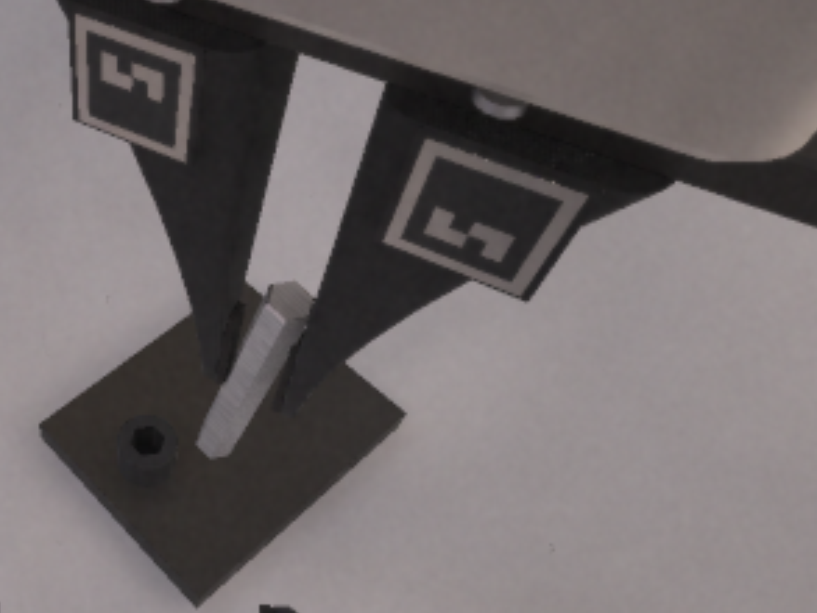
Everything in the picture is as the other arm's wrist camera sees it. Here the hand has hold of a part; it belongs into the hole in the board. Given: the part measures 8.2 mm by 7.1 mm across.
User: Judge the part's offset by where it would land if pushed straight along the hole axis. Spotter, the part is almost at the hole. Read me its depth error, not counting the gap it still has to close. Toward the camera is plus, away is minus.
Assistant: +11.5 mm
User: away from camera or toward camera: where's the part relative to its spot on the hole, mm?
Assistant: toward camera, 11.5 mm
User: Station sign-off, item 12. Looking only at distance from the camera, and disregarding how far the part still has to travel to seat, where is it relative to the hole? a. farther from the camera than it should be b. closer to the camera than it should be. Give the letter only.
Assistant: b
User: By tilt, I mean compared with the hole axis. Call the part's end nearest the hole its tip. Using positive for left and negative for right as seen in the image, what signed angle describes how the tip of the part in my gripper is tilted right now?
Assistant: 6°
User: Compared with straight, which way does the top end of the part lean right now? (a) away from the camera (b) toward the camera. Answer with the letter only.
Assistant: b
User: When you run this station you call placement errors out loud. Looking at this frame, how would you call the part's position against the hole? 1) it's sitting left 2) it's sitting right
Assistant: 2
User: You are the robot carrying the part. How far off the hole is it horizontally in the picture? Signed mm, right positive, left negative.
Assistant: +15.2 mm
